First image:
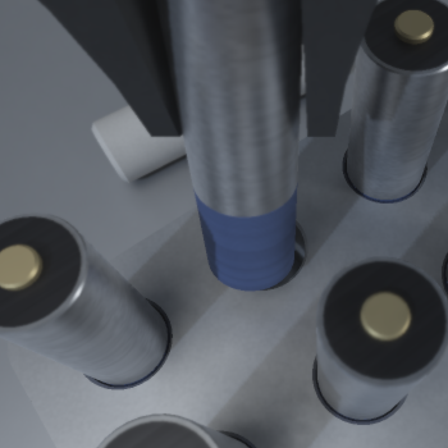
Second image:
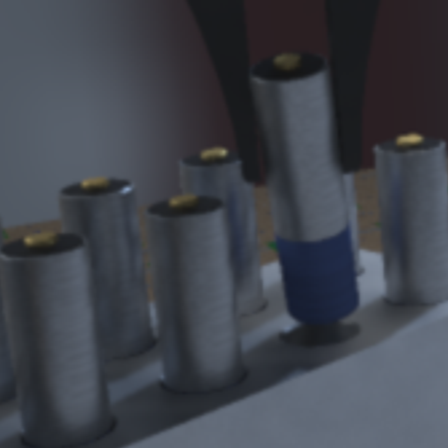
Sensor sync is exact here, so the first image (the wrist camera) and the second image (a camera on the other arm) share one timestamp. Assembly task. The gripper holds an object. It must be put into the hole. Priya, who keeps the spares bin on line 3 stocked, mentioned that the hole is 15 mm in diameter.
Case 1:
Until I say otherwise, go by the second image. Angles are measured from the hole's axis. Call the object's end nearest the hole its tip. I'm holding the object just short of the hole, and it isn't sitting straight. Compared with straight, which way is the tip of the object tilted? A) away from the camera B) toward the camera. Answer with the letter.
A
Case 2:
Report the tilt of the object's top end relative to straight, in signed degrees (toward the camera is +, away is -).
+13°
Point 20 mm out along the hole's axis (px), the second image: [311, 232]
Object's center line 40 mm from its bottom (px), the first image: [233, 25]
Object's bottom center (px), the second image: [323, 306]
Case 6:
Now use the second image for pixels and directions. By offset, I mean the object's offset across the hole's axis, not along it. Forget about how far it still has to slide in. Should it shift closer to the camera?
Yes
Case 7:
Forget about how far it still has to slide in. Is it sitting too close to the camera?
No
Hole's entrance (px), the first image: [262, 248]
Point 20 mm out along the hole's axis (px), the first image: [248, 189]
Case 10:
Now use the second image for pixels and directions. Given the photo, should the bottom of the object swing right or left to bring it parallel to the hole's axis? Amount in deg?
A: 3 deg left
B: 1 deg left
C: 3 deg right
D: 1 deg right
A
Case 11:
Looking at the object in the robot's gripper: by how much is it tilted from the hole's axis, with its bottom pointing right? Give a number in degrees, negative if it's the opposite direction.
3
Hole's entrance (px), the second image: [320, 332]
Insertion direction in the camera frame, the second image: [0.07, 0.96, 0.25]
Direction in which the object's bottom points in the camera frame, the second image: [0.10, 0.88, 0.47]
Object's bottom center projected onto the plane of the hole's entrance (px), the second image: [325, 325]
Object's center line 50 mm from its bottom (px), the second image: [288, 65]
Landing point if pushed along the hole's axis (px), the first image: [254, 265]
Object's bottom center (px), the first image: [251, 256]
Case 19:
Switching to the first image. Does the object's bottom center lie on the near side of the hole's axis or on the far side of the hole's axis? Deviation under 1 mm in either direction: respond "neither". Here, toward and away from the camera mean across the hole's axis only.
Near side
